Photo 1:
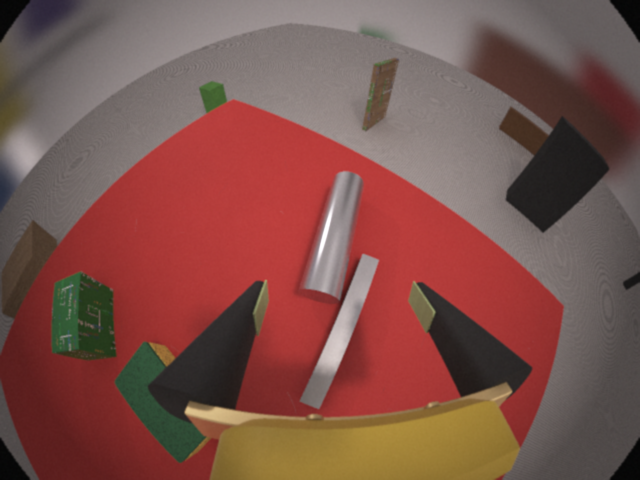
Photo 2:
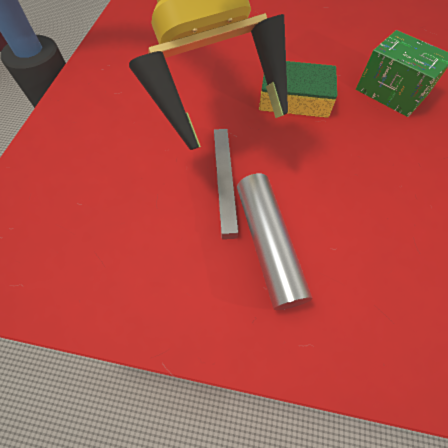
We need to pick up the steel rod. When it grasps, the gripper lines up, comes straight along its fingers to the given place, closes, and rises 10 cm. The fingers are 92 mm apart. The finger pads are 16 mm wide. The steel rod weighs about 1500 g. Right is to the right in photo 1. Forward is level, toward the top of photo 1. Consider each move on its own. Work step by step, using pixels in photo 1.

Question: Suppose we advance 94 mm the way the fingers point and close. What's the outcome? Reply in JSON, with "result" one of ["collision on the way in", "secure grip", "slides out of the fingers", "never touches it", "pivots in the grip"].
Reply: Open fingertips: [285, 237] and [377, 240]
Their height above the table: 36 mm
Way in: clear.
The fingers overlap it by 15 mm from their tips.
They meet a corner or a slope.
That's too steep for friction to hold.
Answer: {"result": "slides out of the fingers"}

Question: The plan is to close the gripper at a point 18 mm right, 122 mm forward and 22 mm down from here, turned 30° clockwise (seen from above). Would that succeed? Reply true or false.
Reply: Open fingertips: [311, 158] and [394, 195]
Their height above the table: 74 mm
Way in: clear.
Between the pads: nothing. They close 37 mm to the side of it.
Answer: false
